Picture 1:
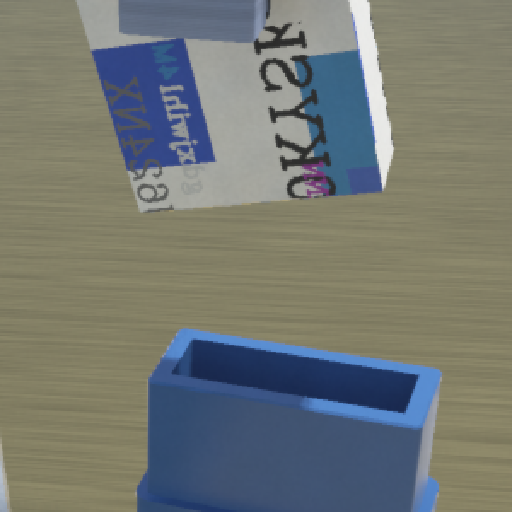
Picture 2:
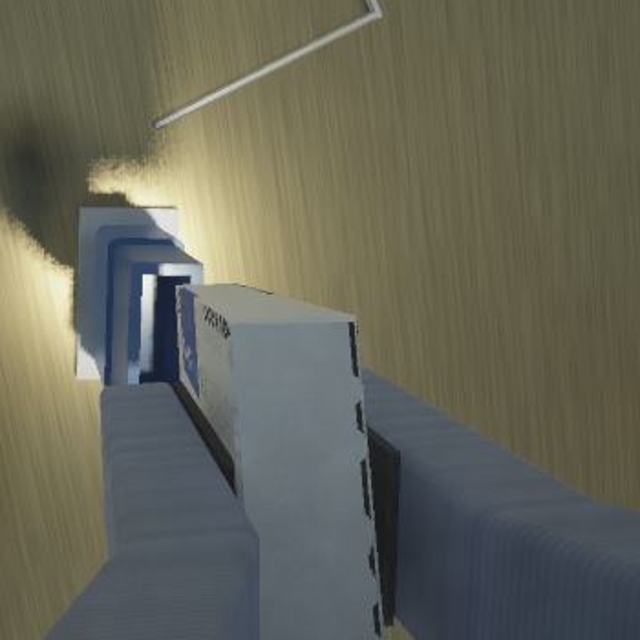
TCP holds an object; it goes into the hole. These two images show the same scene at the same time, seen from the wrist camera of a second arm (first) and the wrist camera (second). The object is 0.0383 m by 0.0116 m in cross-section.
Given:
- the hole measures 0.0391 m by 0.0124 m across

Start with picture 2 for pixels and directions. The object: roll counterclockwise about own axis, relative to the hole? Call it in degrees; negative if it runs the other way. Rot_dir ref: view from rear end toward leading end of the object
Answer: +3.4
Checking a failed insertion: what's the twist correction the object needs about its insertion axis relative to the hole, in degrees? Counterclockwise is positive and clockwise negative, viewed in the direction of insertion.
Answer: -3.4°
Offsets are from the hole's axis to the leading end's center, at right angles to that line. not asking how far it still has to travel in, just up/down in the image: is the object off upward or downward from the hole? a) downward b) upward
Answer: b
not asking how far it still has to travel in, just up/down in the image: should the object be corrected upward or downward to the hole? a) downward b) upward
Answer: a
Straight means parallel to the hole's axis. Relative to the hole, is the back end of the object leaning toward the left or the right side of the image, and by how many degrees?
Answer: Toward the left side, 10.8 degrees
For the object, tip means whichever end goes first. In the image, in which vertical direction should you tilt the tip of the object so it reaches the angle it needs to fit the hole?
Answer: Up
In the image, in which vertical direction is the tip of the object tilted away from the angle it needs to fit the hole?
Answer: Down
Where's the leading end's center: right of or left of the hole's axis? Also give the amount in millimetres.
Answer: 0 mm
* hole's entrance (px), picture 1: [294, 374]
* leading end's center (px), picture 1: [265, 182]
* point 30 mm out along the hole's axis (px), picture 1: [305, 210]
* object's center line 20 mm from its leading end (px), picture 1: [238, 69]
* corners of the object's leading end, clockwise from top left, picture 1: [159, 174], [391, 151], [381, 192], [143, 212]
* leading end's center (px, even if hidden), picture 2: [211, 384]
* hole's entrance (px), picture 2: [164, 349]
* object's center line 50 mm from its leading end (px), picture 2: [293, 511]
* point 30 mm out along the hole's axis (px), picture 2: [203, 407]
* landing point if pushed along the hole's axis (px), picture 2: [165, 325]
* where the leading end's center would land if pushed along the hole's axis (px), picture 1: [255, 368]
